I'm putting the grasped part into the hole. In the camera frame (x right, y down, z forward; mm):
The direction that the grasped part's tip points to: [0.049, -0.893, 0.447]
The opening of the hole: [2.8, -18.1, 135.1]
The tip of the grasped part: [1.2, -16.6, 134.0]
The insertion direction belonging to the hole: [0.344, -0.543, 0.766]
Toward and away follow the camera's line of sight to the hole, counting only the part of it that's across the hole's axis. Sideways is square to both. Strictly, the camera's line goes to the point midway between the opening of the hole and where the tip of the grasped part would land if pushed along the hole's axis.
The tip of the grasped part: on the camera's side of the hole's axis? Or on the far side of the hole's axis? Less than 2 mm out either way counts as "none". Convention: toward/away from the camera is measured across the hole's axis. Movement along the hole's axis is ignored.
none
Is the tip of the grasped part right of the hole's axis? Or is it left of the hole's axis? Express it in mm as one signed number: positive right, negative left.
-0.5
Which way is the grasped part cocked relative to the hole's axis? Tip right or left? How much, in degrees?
28 deg left
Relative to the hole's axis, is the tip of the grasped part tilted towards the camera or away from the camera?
towards
